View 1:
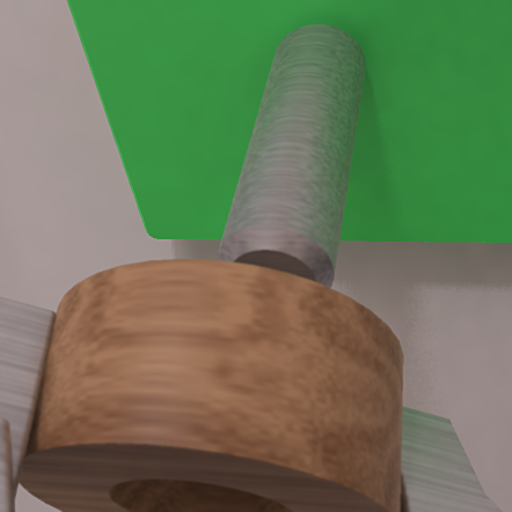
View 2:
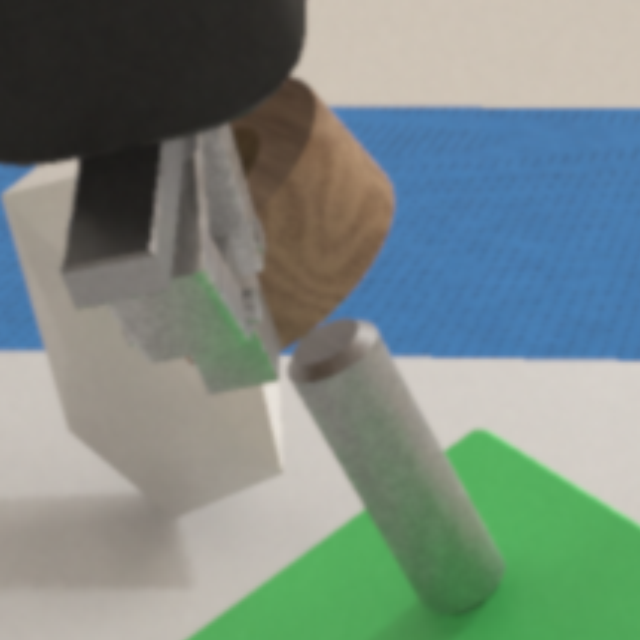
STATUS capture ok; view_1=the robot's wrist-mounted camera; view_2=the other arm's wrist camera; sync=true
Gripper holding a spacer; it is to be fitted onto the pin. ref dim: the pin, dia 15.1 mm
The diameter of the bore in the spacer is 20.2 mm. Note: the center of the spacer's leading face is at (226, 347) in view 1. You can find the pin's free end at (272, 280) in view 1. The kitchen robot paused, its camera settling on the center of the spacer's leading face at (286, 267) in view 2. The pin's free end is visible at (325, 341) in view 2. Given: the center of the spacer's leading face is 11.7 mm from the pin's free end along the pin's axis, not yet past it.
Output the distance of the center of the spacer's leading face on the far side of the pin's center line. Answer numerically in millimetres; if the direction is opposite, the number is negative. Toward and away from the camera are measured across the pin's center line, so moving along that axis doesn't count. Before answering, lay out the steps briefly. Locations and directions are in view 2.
View 2: leading end at (286, 267), pin at (325, 341)
View 1: leading end at (226, 347), pin at (272, 280)
Let g be the gap along the axis, d the offset away from view 2's camera, and s the offset to the right in view 2
s ≈ 0.3 mm
In view 2 it looks 12.0 mm out along the axis: 0.9 g + 0.43 d = 12.0
In view 1 it looks -3.5 mm across the axis (right is positive): -1.0 d - 0.06 s = -3.5
Solving: g = 11.7 mm, d = 3.5 mm
=> 3.5
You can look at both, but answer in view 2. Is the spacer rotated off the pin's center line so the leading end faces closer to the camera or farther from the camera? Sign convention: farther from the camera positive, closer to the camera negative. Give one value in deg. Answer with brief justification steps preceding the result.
Leading end at (286, 267)
10 mm back along its center line: (243, 221)
If it were straight, that would be at (254, 211)
The difference has a component of 1.9 px closer to the camera
At about 2.64 px/mm, that's 1.9 / 2.64 = 0.7 mm
Its rear end leans asin(0.7 / 10) = 4° that way, so its leading end points farther from the camera
=> 4
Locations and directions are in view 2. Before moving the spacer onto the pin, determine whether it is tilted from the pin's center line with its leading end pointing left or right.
Right
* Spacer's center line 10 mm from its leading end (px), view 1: (215, 429)
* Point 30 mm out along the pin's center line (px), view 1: (224, 498)
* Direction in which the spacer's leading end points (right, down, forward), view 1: [0.15, -0.84, 0.52]
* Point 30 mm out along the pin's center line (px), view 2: (228, 171)
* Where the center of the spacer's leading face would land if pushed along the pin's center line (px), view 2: (322, 331)
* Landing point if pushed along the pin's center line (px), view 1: (245, 274)
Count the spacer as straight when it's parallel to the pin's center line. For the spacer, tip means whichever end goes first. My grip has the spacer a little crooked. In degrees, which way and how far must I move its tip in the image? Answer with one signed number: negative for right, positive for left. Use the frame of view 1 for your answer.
-5°
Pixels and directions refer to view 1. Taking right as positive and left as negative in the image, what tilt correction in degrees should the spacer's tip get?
5°
